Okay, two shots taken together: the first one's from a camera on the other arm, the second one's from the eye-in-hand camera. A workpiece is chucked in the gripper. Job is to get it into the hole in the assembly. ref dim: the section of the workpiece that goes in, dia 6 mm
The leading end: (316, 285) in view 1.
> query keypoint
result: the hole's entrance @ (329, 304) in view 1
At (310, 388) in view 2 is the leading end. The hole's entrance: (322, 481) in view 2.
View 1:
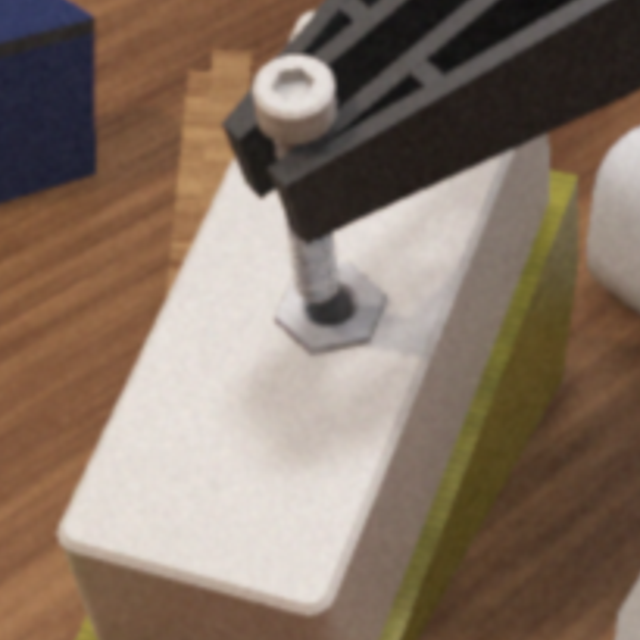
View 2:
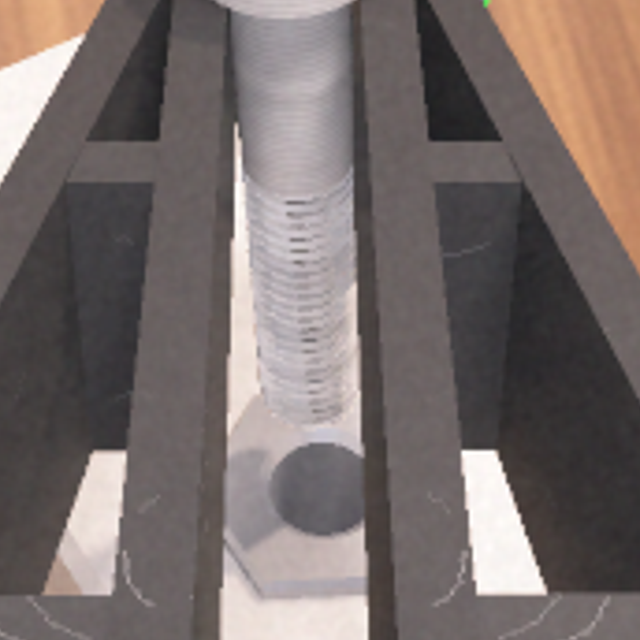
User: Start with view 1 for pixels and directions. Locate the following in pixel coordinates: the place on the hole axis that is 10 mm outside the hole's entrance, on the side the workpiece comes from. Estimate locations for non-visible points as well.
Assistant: (322, 258)
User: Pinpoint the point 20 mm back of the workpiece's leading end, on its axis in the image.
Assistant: (305, 189)
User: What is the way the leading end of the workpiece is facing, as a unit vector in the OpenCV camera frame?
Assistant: [0.08, 0.50, 0.86]
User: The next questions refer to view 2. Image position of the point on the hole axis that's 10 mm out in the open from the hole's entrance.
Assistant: (324, 383)
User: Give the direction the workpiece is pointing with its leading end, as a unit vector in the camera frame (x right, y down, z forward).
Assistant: [0.03, 0.73, 0.69]
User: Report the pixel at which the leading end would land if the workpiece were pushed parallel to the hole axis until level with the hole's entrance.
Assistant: (309, 453)
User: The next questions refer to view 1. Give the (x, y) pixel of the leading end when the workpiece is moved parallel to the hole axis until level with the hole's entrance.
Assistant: (321, 315)
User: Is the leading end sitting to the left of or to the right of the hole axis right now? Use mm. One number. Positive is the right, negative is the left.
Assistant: -1.3
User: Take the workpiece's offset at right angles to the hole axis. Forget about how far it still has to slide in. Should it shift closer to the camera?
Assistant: No
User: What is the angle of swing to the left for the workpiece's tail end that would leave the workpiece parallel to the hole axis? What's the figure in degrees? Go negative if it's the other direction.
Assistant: 1.6
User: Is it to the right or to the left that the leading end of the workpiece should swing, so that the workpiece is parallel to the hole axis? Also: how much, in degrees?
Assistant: 1.6° right
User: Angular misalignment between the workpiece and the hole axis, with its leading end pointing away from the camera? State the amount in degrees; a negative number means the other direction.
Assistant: 1.5
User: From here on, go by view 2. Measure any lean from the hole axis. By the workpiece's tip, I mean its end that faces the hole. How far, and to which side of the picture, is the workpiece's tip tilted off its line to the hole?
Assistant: 2.0° to the right
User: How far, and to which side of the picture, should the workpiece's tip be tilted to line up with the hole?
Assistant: 2.0° to the left
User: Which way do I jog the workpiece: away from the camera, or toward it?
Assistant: toward
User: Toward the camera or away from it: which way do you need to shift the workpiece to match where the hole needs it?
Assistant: Toward
